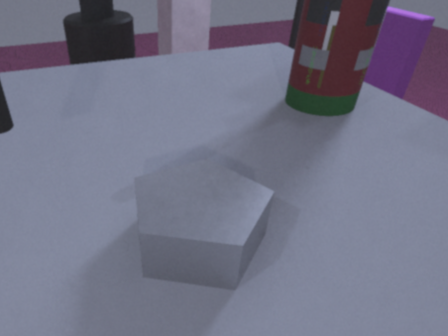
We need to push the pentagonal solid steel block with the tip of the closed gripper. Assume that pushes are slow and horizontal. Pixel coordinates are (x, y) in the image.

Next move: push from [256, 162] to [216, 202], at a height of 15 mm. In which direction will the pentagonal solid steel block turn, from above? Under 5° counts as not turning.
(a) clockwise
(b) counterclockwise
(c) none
c
